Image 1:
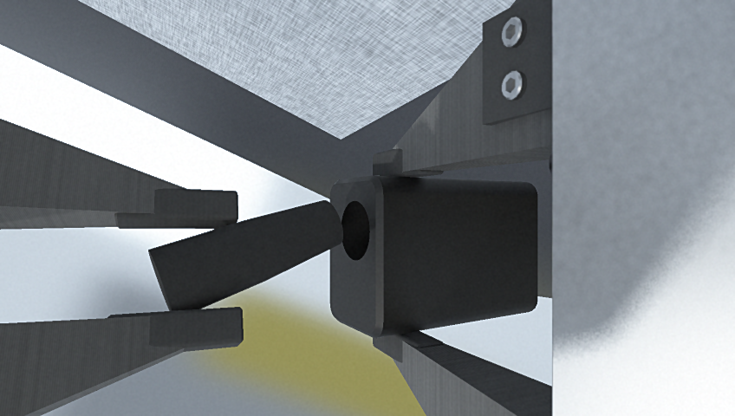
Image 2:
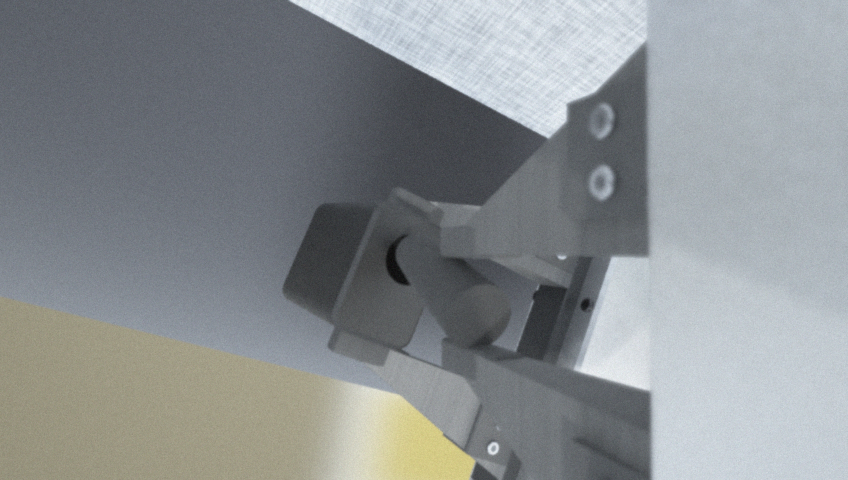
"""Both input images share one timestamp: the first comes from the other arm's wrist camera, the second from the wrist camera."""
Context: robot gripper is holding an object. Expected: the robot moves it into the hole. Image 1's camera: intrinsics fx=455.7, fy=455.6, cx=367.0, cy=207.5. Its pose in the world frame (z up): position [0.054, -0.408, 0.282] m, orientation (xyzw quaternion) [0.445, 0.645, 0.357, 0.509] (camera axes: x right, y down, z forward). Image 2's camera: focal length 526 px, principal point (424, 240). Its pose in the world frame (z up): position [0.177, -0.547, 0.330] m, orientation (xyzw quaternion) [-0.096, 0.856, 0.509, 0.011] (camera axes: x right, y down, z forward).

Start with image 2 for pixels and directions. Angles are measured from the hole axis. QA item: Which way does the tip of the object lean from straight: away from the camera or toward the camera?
The tip leans 5° away from the camera.
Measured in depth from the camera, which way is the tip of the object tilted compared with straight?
Away from the camera
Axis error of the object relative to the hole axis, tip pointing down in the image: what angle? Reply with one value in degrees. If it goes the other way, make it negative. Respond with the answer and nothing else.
-17
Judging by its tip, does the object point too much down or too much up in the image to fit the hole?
up
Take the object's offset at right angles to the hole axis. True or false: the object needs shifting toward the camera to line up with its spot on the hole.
False
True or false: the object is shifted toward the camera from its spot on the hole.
True
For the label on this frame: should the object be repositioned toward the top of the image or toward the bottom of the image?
Bottom
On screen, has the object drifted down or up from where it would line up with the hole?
Up
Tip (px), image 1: (330, 222)
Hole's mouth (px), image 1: (354, 230)
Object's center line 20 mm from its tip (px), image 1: (255, 250)
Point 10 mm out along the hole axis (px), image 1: (318, 231)
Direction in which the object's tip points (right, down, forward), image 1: [0.83, -0.30, 0.47]
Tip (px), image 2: (415, 252)
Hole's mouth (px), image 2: (408, 260)
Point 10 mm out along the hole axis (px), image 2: (425, 263)
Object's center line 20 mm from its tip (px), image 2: (442, 280)
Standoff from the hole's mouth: 5.8 mm
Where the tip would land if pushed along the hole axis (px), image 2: (406, 251)
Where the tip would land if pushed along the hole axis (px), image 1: (351, 222)
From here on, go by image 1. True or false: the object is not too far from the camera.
False
